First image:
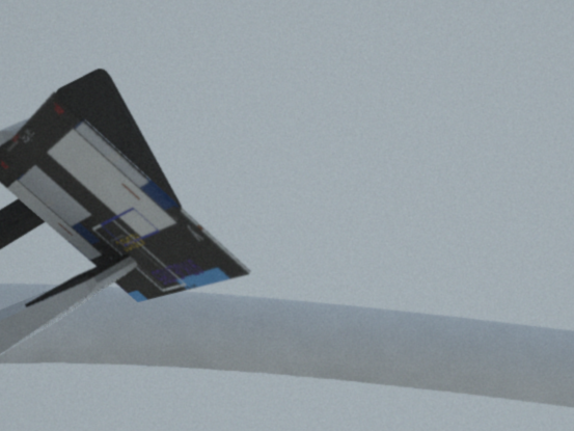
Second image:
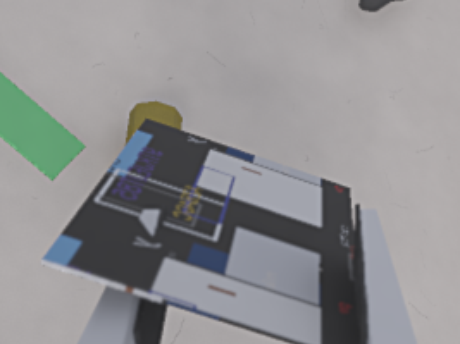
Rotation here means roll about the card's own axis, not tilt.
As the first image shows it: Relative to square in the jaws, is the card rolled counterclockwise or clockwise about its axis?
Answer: counterclockwise

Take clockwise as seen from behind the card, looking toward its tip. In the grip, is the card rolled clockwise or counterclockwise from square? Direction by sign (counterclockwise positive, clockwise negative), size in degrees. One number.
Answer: -20
